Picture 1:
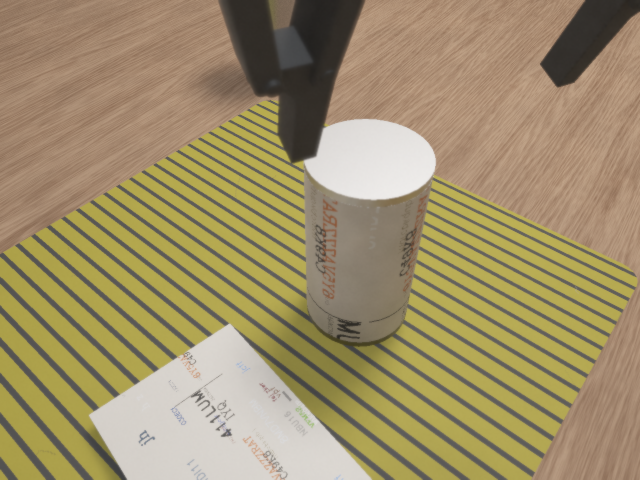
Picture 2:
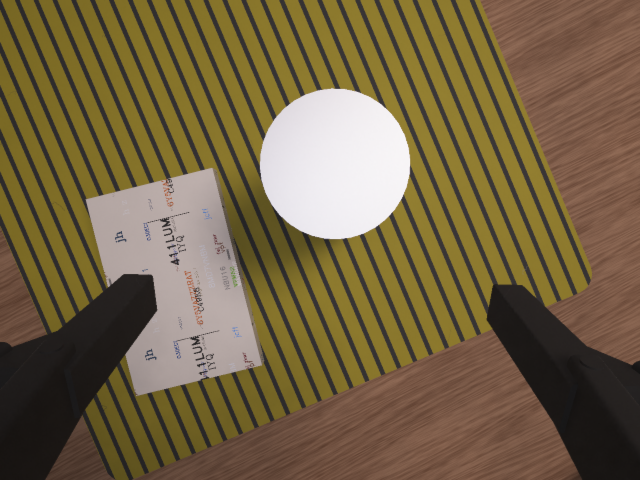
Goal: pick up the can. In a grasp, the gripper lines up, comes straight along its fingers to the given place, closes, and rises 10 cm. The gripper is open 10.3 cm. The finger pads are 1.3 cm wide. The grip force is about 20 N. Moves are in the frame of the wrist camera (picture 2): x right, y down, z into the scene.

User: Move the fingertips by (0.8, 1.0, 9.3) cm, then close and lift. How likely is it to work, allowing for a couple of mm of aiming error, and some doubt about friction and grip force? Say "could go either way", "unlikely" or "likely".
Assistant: unlikely

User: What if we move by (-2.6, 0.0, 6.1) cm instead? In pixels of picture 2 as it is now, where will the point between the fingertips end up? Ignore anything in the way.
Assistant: (262, 279)

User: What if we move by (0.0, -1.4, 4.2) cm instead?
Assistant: (321, 249)

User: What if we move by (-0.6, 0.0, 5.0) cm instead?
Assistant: (306, 282)

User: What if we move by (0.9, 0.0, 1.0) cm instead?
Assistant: (349, 294)

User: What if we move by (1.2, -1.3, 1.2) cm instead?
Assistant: (357, 253)

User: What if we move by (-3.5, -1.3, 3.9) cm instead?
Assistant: (233, 251)

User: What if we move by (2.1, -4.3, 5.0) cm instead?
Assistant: (369, 180)
